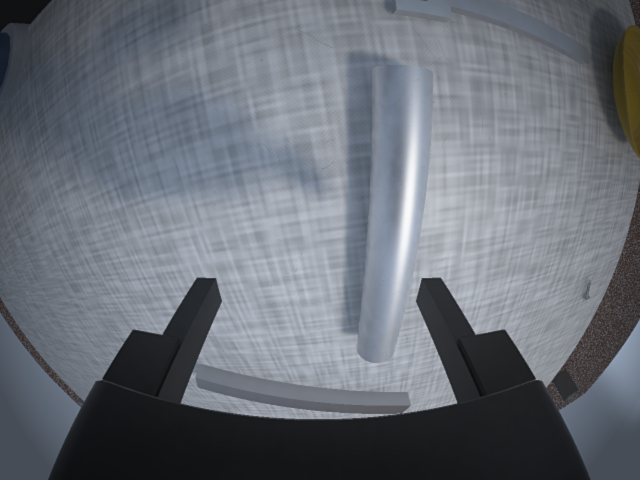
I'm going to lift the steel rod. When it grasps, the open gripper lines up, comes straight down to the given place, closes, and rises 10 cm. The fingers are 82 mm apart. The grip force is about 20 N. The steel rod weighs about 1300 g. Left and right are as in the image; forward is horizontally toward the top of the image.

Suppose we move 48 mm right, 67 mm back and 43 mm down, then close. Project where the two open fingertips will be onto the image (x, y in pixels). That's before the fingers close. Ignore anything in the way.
(328, 328) and (440, 321)

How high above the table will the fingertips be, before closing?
31 mm

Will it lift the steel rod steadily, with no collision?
No

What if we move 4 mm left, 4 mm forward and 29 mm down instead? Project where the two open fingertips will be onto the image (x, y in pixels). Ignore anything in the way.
(229, 246) and (393, 246)

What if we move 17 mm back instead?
(228, 318) and (409, 318)

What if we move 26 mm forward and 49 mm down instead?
(242, 192) and (395, 192)

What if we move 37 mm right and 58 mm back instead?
(312, 372) and (452, 361)
